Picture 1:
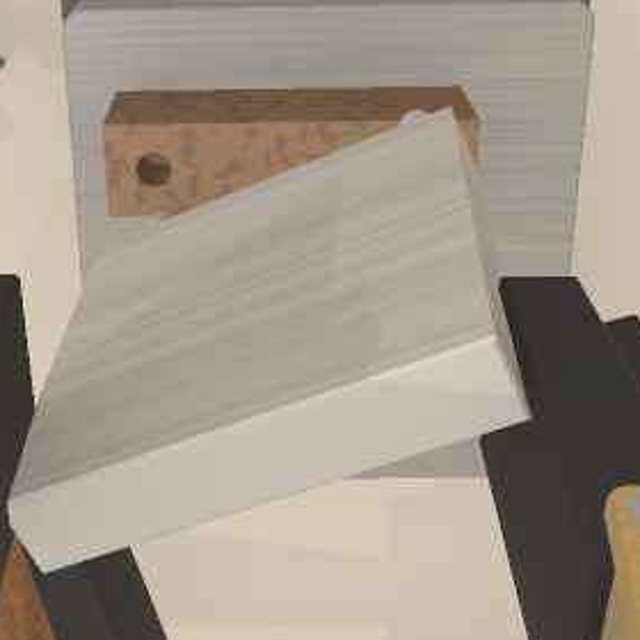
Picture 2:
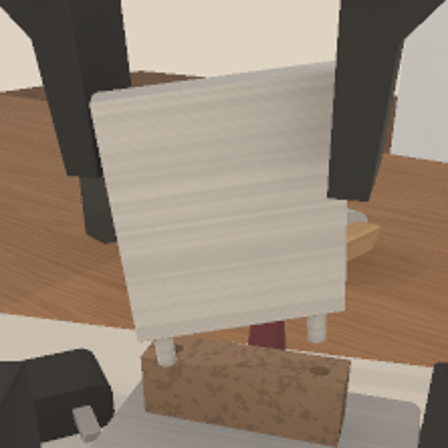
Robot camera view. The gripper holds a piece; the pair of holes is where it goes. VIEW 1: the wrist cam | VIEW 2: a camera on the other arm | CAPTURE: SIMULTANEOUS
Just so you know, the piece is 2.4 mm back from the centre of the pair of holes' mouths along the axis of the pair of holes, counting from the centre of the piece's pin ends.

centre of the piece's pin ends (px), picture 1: [286, 176]
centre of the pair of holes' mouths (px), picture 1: [290, 169]
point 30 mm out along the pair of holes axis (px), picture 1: [295, 247]
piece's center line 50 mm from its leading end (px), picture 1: [263, 363]
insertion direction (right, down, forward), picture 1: [0.02, -0.40, 0.92]
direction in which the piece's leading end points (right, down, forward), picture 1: [0.09, -0.47, 0.88]
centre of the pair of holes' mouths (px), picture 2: [245, 358]
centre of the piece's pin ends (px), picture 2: [242, 351]
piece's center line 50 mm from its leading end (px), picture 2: [225, 167]
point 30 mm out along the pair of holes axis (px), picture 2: [246, 254]
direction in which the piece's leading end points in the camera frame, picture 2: [0.10, 0.82, 0.56]
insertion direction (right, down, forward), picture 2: [0.01, 0.86, 0.52]
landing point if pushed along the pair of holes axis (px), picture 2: [242, 358]
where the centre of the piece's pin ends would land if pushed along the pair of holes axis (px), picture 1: [285, 171]

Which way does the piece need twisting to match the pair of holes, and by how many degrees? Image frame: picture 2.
Clockwise, 24.3°

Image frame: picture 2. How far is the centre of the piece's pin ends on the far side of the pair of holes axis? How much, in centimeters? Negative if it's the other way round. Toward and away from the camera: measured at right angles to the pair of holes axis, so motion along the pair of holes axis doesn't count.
-0.01

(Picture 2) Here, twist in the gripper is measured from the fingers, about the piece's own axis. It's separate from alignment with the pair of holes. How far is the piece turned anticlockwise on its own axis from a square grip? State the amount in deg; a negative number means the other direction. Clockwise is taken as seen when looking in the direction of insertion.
25.3

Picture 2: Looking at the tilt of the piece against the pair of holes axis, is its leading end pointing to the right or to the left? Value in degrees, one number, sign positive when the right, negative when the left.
5.1

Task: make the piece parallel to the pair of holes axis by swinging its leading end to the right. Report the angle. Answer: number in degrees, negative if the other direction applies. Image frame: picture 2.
-5.1

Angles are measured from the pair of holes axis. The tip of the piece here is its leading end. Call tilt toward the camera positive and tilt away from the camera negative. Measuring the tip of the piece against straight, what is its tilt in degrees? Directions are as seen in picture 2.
-3.8°
